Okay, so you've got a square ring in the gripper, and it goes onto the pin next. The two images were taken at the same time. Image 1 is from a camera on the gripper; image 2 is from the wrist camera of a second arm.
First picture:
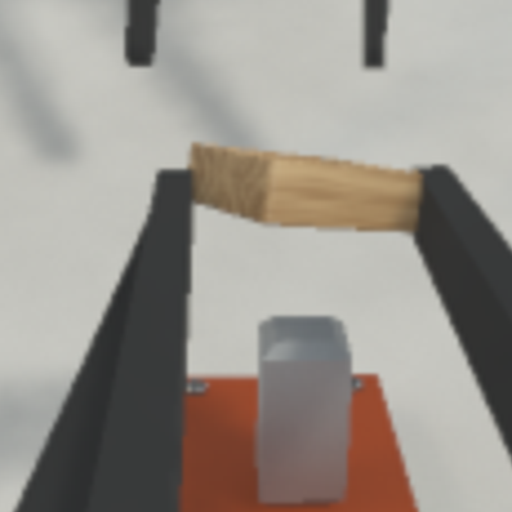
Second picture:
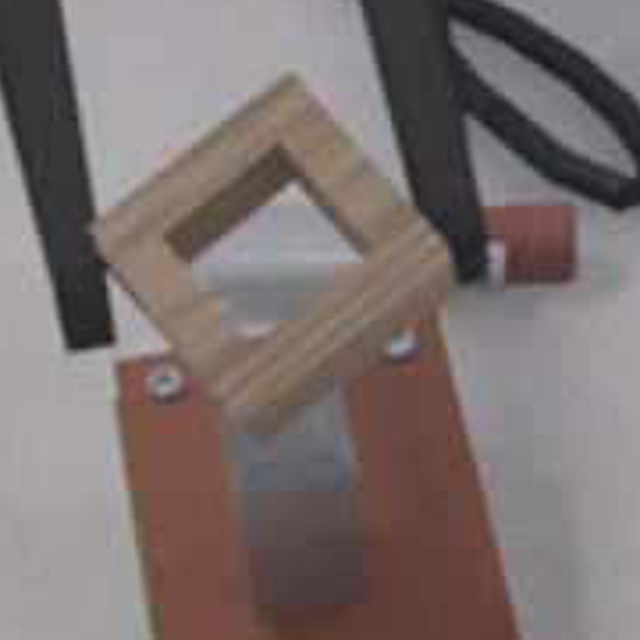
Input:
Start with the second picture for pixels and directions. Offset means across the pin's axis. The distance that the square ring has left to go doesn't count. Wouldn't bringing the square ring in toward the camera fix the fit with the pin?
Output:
Yes
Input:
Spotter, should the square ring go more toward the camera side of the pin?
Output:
Yes
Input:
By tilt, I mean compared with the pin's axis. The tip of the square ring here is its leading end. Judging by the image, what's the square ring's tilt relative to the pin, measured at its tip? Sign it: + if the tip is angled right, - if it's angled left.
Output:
7°
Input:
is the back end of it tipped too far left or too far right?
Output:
left
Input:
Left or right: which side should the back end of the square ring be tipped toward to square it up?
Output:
Right
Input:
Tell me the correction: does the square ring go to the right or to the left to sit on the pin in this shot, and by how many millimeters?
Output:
To the left, 1.4 millimeters
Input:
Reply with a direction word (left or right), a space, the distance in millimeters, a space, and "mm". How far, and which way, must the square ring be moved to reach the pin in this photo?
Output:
left 1.4 mm
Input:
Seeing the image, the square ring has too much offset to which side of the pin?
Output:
The right
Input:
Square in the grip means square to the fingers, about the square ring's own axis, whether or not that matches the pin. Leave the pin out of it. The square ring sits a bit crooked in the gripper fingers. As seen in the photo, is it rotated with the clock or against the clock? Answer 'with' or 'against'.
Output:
against
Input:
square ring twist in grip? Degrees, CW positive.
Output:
-27°
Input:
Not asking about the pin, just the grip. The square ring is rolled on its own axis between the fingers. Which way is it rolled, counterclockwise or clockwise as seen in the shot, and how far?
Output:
Counterclockwise, 27°
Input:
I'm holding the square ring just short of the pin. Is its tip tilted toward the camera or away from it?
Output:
Away from the camera.
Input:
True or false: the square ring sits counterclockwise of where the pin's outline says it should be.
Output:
True.
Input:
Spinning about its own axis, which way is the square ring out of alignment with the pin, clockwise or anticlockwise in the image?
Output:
It's out anticlockwise.
